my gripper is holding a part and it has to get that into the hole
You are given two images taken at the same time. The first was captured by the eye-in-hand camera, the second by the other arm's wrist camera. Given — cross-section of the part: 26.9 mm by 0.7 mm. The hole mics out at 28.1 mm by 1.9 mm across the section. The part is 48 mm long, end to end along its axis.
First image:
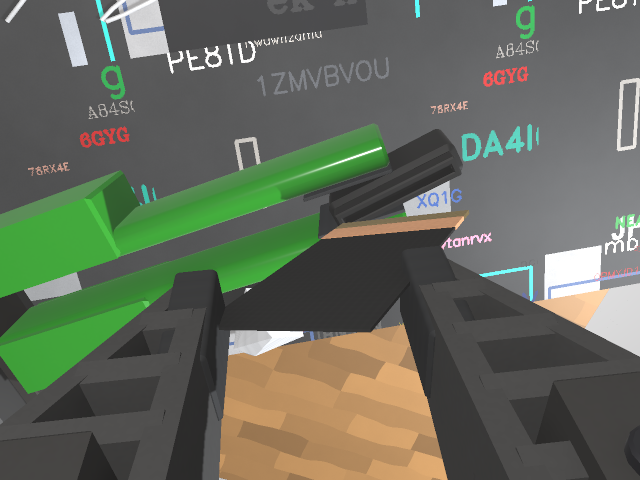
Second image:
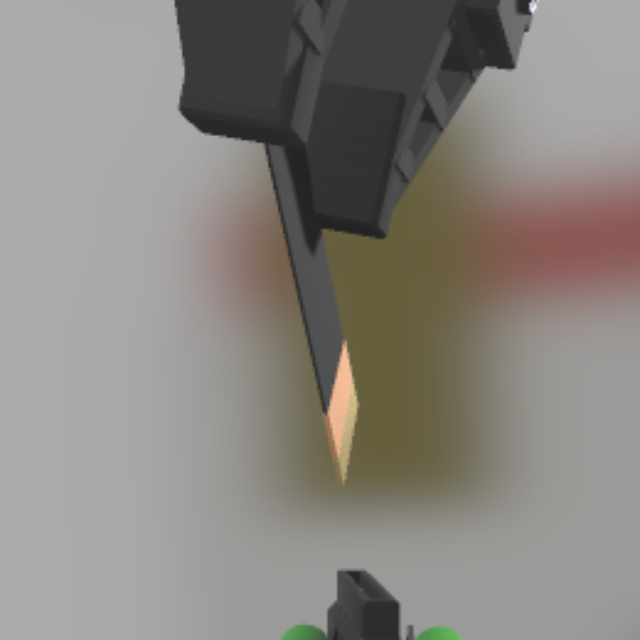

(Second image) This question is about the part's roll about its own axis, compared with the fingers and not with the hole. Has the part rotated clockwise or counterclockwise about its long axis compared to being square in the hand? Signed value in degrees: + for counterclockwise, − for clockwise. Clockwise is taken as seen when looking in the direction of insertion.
9

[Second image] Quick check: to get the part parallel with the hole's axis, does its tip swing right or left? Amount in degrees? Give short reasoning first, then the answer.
Tip at (349, 442)
30 mm back along its center line: (302, 220)
If it were straight, that would be at (350, 216)
The difference has a component of 45.3 px left
At about 7.77 px/mm, that's 45.3 / 7.77 = 5.8 mm
Its rear end leans asin(5.8 / 30) = 11° that way, so its tip points right
So: left, 11 degrees

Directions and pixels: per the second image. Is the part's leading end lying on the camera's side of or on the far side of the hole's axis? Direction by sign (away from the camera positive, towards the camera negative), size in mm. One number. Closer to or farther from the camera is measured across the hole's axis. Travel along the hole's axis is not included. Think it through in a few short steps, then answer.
The second image: tip at (349, 442), hole at (365, 583)
The first image: tip at (401, 218), hole at (397, 196)
Let g be the gap along the axis, d the offset away from the second image's camera, and s the offset to the right in the second image
s ≈ -2.5 mm
In the second image it looks 19.7 mm out along the axis: 0.99 g + 0.14 d = 19.7
In the first image it looks -0.4 mm across the axis (right is positive): 1.0 d + 0.04 s = -0.4
Solving: g = 19.9 mm, d = -0.3 mm
So: -0.3

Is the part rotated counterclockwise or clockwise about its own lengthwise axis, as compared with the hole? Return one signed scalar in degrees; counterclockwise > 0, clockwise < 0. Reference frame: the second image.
-13

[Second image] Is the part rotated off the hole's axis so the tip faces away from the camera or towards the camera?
away

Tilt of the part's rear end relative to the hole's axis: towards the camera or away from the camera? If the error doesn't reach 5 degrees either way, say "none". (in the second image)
towards
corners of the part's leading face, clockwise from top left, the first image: (344, 223), (466, 210), (467, 213), (345, 226)
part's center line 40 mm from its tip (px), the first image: (304, 303)
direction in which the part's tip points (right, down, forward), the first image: [0.47, -0.34, 0.82]
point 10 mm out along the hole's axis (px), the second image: (366, 513)
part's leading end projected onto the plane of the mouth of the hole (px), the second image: (348, 583)
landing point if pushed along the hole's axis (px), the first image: (392, 187)
